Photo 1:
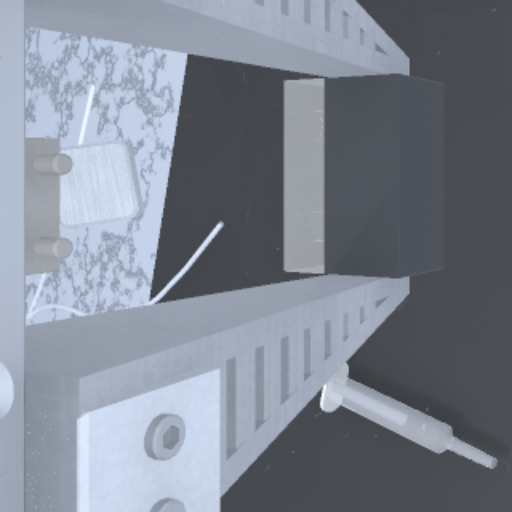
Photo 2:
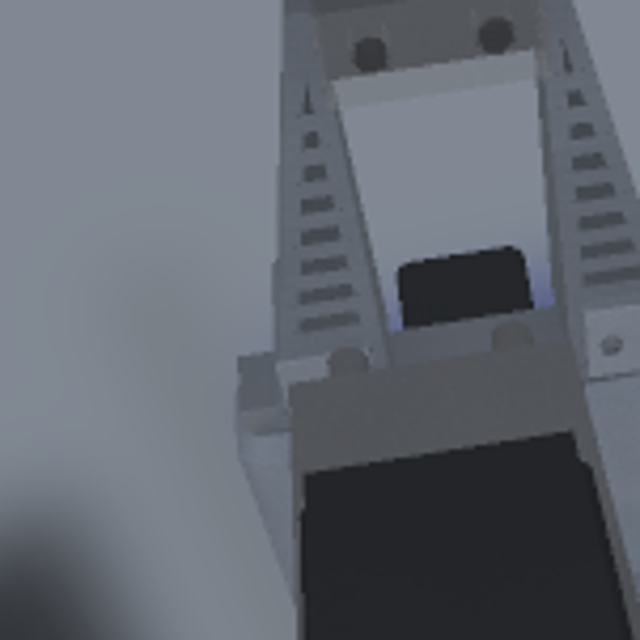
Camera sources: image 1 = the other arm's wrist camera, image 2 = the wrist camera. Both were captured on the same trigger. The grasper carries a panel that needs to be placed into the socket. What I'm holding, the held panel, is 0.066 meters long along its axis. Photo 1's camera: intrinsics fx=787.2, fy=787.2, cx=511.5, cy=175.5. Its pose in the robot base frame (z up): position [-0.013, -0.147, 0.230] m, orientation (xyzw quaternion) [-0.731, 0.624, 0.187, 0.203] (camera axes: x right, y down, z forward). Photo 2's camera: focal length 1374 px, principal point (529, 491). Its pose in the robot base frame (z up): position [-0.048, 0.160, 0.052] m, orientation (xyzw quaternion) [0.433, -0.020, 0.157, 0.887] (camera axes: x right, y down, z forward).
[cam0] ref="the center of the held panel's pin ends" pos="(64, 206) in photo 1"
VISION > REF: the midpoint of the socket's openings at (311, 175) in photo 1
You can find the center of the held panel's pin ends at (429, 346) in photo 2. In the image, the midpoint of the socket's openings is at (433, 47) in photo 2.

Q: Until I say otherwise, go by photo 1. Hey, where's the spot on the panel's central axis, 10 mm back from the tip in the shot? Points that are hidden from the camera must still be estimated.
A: (34, 205)

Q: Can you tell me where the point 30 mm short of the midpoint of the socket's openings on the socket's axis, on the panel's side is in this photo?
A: (191, 175)

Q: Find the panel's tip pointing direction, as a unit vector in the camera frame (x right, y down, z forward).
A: [0.91, 0.00, -0.41]

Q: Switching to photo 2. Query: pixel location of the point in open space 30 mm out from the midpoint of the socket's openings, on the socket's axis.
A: (454, 157)

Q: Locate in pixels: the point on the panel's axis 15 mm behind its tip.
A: (442, 436)

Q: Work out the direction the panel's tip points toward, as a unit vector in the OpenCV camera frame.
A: [-0.14, -0.71, 0.69]

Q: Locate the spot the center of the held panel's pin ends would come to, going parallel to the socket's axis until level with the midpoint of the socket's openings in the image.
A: (388, 56)

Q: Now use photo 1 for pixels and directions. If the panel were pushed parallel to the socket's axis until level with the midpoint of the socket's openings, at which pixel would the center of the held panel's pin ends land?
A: (310, 212)

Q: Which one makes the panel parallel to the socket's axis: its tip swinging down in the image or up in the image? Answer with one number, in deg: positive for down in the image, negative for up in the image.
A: 0

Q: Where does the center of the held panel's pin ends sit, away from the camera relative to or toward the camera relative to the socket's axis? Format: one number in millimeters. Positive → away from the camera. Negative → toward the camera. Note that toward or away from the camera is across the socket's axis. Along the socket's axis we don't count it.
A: 0

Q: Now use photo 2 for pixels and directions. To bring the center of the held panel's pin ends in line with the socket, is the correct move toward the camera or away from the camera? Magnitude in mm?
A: 0 mm
